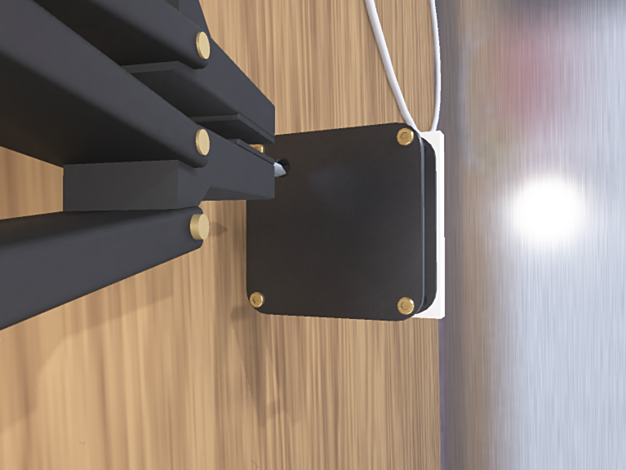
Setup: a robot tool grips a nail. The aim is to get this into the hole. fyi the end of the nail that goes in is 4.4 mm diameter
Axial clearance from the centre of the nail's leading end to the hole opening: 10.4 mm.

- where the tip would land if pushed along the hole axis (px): (298, 177)
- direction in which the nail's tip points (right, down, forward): [0.36, 0.02, 0.93]
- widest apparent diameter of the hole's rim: 16 px
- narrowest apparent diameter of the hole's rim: 14 px
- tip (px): (285, 173)
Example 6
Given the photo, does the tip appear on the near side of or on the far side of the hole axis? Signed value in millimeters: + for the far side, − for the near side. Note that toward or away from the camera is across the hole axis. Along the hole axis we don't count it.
-7.8
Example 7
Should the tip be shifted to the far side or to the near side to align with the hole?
far side
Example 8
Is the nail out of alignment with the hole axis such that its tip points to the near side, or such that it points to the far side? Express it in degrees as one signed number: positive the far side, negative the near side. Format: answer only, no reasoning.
3
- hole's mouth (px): (281, 167)
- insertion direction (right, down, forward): [0.40, 0.02, 0.91]
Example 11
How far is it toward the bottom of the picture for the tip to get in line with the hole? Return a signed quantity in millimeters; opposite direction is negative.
-1.5
